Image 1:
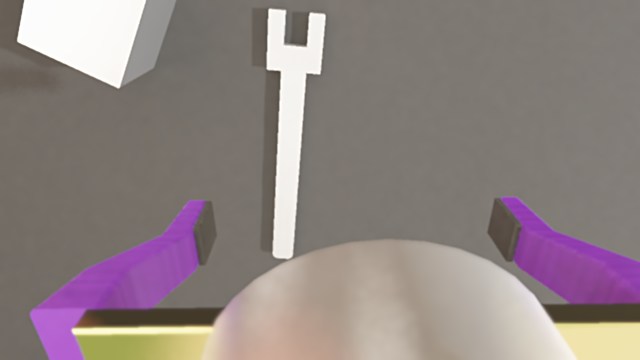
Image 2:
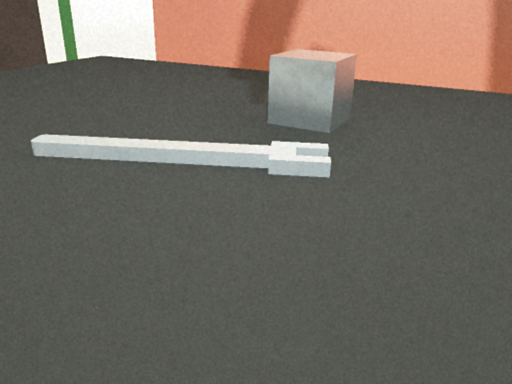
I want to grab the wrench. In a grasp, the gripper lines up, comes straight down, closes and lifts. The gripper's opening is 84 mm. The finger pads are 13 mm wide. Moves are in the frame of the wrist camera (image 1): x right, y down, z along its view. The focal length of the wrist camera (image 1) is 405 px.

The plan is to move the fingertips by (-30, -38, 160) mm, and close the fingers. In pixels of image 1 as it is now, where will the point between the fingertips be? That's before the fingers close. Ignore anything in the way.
(291, 141)

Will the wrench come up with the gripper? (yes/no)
no
